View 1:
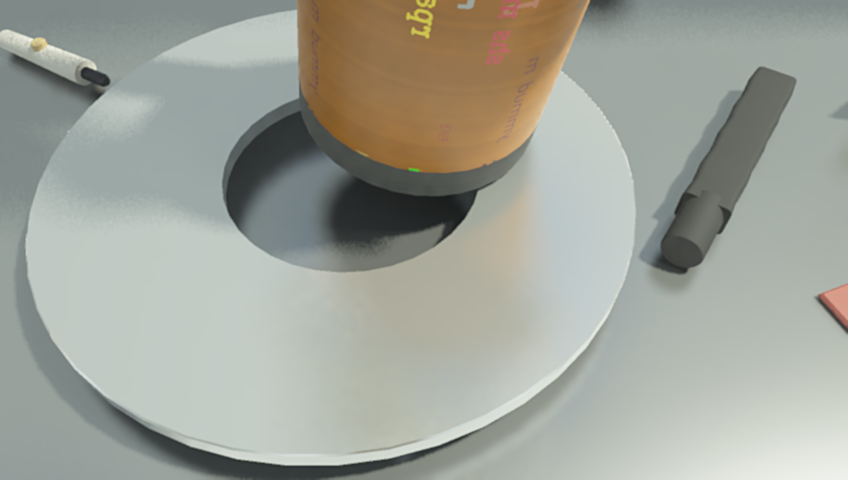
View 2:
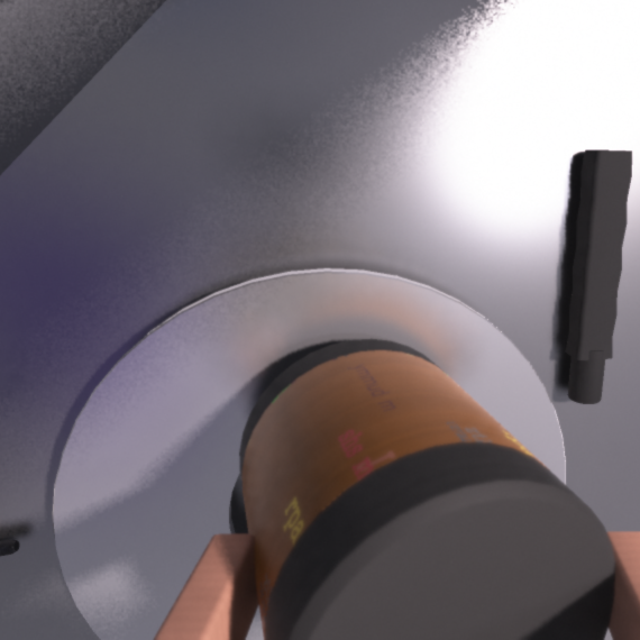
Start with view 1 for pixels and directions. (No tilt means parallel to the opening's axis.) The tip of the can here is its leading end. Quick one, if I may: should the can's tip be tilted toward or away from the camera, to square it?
Toward

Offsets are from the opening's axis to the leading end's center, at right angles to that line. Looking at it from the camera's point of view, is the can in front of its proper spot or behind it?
behind

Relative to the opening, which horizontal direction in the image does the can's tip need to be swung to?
Right

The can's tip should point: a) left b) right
b

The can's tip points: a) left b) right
a

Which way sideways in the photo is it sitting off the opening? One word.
right

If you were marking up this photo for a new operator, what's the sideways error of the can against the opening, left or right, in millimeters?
Right, 18.6 mm

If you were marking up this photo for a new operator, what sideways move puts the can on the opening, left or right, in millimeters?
Left, 18.6 mm
